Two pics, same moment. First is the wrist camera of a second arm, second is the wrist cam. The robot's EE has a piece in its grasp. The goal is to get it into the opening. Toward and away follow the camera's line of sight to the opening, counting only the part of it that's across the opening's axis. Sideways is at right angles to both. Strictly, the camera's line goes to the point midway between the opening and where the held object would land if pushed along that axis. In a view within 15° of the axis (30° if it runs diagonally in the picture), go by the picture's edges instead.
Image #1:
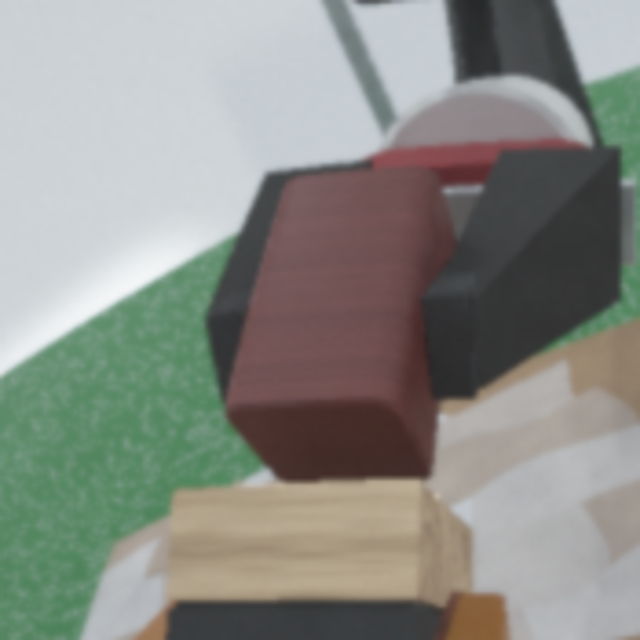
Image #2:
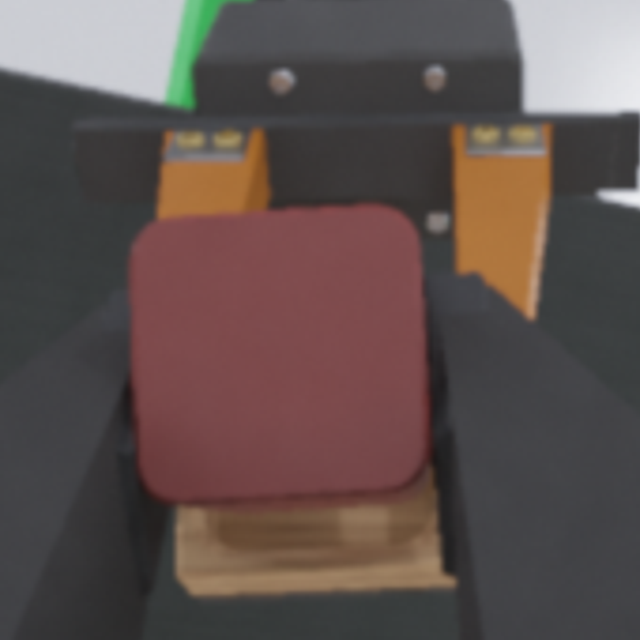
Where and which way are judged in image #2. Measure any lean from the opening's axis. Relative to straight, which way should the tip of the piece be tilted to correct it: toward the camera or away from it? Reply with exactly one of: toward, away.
toward
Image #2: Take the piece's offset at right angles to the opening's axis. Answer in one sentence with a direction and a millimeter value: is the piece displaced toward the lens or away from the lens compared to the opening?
It is displaced 2 mm away from the lens.
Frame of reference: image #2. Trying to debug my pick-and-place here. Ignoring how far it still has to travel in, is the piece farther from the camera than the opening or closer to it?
Farther
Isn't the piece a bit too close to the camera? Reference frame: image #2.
No
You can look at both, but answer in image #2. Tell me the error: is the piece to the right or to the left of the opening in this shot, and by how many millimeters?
To the right, 1 millimeter
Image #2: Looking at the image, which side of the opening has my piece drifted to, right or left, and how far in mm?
Right, 1 mm
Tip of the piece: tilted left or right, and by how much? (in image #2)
Right by 3.2°
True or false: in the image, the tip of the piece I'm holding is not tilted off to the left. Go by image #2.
True
